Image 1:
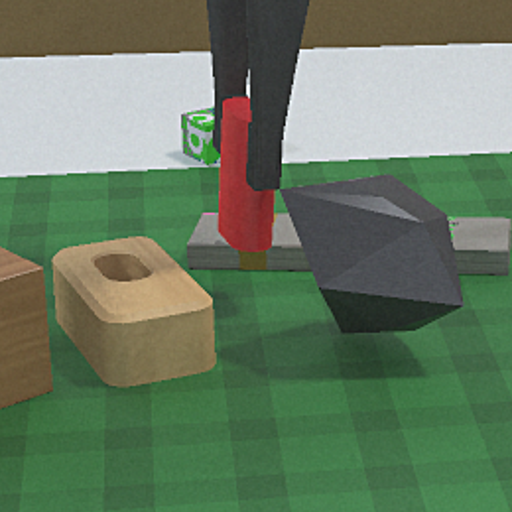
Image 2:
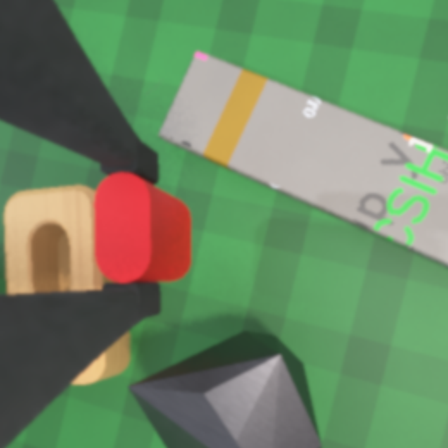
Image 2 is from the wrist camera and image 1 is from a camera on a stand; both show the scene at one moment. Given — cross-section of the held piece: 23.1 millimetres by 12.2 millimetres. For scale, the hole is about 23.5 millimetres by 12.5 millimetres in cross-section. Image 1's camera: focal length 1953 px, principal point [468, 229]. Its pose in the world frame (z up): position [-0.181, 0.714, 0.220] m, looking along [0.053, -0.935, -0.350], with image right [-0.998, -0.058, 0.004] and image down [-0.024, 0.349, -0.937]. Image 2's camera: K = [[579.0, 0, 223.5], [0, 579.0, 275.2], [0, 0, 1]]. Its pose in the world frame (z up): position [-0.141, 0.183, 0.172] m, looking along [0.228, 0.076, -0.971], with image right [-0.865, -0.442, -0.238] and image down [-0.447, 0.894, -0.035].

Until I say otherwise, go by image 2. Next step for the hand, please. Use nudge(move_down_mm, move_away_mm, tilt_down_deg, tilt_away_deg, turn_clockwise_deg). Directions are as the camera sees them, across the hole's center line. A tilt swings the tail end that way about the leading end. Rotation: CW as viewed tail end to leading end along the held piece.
nudge(12.3, 35.7, -1, 4, -2)
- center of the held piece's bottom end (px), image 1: [244, 237]
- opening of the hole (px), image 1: [122, 265]
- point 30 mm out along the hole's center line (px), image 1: [115, 163]
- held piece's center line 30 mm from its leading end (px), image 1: [249, 138]
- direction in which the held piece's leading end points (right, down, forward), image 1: [-0.08, 0.93, 0.35]
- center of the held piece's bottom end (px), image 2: [169, 239]
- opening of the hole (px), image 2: [49, 262]
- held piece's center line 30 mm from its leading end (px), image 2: [135, 230]
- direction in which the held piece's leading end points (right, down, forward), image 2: [0.17, 0.00, 0.99]
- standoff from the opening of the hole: 0.8 mm
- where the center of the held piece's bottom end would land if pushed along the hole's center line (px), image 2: [170, 239]
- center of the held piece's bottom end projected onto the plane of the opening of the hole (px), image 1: [244, 239]
